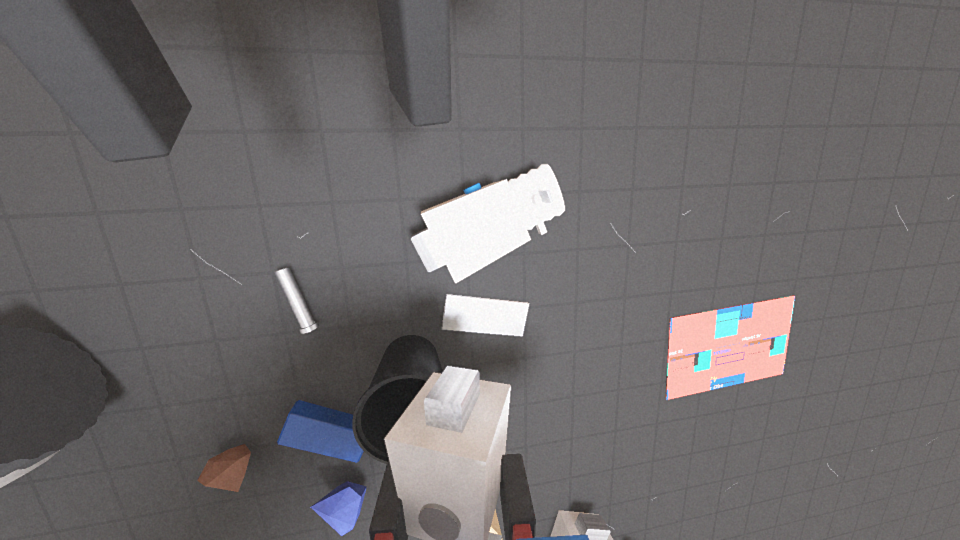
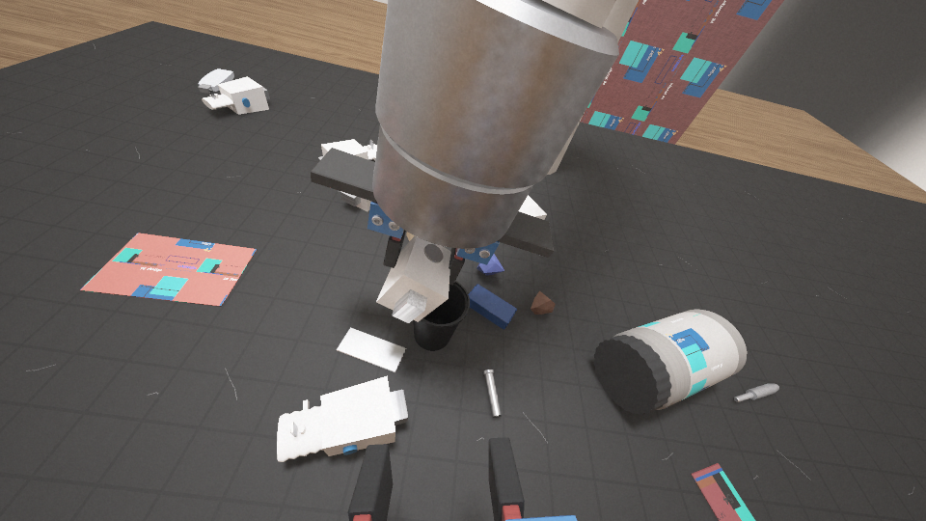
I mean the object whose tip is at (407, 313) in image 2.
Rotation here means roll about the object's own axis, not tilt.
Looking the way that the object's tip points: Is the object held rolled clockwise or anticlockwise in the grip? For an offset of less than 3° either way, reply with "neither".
anticlockwise
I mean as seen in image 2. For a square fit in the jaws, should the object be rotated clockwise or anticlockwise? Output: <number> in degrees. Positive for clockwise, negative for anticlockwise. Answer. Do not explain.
-19
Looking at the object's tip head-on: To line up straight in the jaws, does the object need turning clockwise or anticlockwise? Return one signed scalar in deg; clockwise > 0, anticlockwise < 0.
-19
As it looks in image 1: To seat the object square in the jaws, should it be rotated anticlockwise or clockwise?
anticlockwise
